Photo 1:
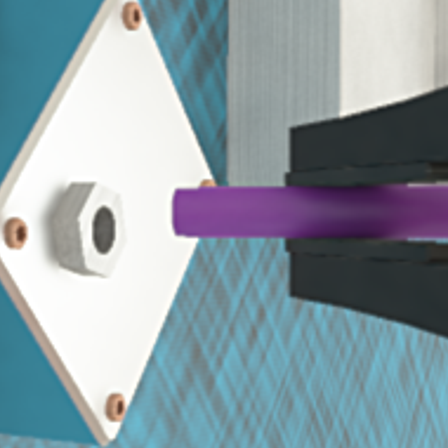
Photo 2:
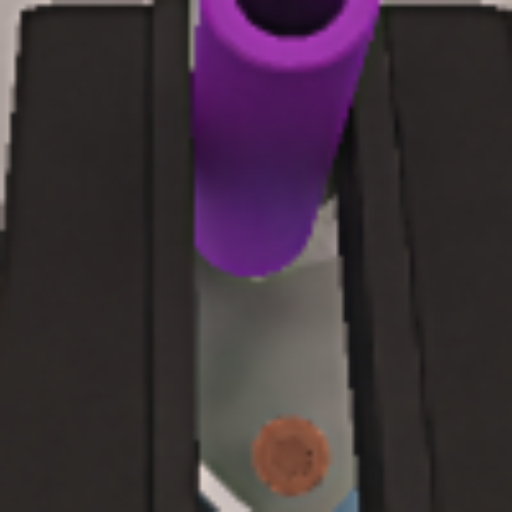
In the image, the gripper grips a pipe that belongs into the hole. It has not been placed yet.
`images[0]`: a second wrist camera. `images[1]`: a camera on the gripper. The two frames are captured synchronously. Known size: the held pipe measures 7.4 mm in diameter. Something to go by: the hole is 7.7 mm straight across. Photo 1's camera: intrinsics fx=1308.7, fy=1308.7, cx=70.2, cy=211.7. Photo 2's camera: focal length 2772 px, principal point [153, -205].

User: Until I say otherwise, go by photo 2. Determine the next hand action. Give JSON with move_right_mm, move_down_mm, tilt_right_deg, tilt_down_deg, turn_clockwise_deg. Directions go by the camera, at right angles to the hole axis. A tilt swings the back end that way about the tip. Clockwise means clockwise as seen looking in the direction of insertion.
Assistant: {"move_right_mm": 2.9, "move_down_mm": -3.8, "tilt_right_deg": 0, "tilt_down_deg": 9, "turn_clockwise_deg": 0}
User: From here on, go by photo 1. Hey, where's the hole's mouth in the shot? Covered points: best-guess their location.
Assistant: [103, 230]
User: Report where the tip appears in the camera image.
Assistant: [178, 212]
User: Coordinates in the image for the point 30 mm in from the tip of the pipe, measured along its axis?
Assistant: [386, 212]
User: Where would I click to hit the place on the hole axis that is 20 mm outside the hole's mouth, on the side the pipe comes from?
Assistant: [222, 232]
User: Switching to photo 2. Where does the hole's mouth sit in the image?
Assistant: [286, 156]
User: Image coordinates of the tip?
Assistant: [250, 212]
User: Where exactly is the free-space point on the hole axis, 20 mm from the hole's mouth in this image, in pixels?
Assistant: [306, 139]
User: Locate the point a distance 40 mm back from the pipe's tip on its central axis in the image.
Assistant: [280, 39]
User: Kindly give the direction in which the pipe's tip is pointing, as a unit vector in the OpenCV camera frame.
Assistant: [0.00, 0.33, 0.94]
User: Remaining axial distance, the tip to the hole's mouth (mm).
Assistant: 14.6 mm
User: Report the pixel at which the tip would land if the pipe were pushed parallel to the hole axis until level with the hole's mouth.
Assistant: [240, 218]
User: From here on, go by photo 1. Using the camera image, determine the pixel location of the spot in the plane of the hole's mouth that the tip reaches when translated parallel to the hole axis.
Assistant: [91, 211]
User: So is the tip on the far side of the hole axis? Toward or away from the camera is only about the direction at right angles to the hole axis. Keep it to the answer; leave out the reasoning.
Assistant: No
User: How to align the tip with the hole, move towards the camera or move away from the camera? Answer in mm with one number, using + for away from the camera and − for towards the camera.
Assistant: 3.8
